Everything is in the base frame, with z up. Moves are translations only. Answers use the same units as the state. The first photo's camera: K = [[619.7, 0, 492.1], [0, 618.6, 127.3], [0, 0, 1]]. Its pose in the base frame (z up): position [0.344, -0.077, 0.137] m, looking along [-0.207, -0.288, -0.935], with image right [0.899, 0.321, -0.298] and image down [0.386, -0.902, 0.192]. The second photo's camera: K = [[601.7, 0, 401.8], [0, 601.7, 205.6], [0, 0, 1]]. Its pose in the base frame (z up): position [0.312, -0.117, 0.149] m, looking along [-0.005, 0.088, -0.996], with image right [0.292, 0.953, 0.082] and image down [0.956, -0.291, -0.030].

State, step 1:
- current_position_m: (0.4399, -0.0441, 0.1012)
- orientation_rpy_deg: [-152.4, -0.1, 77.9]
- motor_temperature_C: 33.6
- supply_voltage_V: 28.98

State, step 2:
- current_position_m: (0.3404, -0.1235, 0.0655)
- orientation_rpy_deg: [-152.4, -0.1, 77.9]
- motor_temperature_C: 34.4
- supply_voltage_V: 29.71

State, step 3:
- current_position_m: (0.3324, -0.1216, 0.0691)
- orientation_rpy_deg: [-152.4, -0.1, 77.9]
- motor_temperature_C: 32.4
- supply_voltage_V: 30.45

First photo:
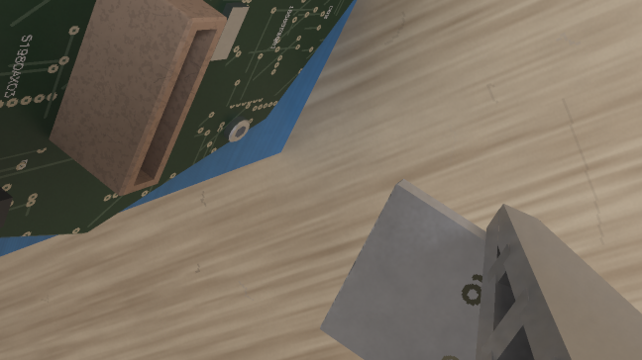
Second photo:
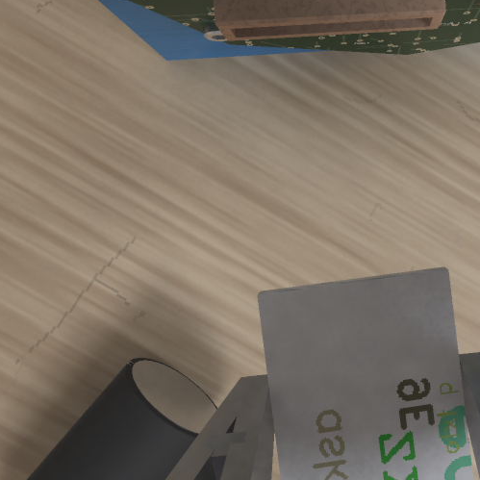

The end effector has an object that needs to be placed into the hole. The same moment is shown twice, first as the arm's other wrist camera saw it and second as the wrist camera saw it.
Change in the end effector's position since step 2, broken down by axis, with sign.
(-0.0080, 0.0019, 0.0036)

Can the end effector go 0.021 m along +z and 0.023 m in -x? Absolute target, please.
(0.3094, -0.1216, 0.0901)

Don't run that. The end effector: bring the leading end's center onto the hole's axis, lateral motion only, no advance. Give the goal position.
(0.3324, -0.1215, 0.0684)
